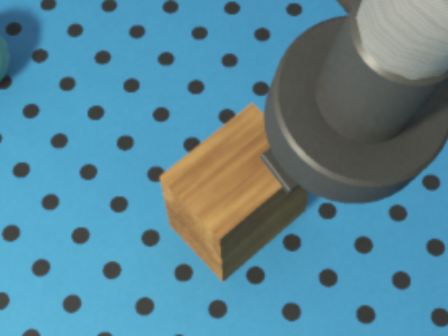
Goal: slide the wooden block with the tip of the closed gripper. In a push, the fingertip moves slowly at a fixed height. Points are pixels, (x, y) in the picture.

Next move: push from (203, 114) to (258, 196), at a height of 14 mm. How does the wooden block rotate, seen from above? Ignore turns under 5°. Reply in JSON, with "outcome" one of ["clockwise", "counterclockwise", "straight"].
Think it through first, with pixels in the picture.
In the picture, it goes mostly down.
The center of mass is at (237, 194). Projected to the push's height, it's at (237, 210).
The push's line passes right of the center of mass.
Pushing down, right of the center of mass, turns it clockwise.
Answer: {"outcome": "clockwise"}
